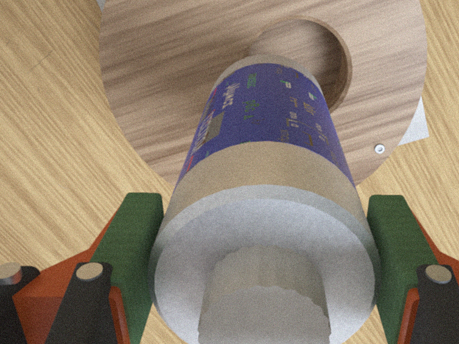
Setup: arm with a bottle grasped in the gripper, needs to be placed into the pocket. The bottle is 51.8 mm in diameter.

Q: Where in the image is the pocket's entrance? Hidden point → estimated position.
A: (296, 73)
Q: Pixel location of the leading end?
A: (266, 111)
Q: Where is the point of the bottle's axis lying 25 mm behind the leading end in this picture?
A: (266, 133)
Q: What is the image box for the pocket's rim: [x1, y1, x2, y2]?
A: [244, 19, 348, 122]
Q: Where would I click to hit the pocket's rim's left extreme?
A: (244, 73)
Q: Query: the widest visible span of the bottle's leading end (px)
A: 107 px
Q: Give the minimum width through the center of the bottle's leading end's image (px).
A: 100 px
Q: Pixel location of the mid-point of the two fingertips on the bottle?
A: (265, 225)
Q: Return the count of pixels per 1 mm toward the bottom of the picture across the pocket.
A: 1.9
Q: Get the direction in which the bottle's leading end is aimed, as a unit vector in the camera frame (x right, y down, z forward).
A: [-0.01, -0.45, 0.89]
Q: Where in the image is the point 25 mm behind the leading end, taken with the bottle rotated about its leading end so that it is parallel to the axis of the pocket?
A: (264, 130)
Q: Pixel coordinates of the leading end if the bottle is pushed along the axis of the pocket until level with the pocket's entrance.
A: (268, 89)
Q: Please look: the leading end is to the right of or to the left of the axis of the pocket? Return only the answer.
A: left
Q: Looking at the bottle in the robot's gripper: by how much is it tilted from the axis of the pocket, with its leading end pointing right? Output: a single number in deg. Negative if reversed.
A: -2
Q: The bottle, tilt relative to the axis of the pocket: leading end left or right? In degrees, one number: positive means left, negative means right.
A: 2
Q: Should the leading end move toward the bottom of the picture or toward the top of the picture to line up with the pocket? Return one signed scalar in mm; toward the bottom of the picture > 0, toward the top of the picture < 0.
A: -8
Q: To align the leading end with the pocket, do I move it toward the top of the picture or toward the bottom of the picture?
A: up
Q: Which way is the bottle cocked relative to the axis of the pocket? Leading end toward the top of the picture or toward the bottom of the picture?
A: up
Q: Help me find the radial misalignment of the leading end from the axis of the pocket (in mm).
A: 16 mm
